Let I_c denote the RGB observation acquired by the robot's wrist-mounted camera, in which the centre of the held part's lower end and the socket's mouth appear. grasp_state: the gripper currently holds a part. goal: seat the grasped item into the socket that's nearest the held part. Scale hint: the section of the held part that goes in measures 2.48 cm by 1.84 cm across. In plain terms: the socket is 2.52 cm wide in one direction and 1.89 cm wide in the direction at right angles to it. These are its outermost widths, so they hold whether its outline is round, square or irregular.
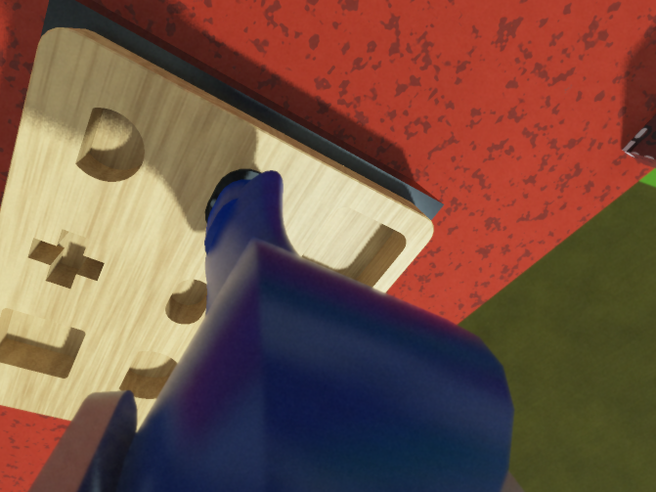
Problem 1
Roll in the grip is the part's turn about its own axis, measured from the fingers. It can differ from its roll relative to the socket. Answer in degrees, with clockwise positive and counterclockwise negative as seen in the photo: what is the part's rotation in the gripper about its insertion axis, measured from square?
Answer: +30°

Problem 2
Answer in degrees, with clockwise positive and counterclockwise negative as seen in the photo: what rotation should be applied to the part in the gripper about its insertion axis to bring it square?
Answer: -30°
